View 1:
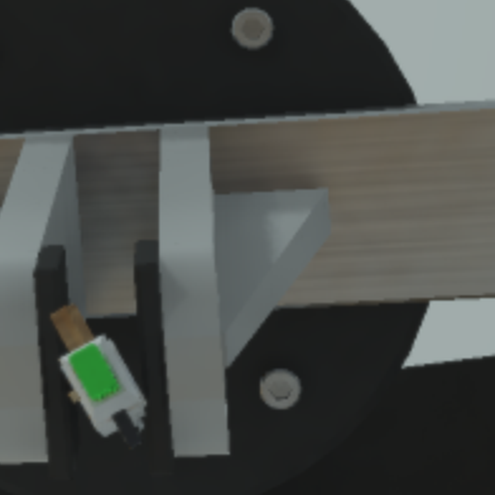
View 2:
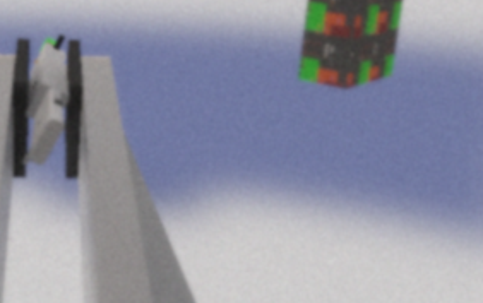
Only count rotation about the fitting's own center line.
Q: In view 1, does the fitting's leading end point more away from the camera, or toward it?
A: toward
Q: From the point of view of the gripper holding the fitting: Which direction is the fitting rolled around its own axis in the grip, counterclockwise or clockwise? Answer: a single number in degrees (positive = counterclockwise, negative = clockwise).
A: -25.7
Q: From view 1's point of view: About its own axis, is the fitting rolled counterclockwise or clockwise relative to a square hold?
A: counterclockwise
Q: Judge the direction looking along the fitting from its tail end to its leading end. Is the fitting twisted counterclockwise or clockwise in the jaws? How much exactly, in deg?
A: clockwise, 25.7 degrees
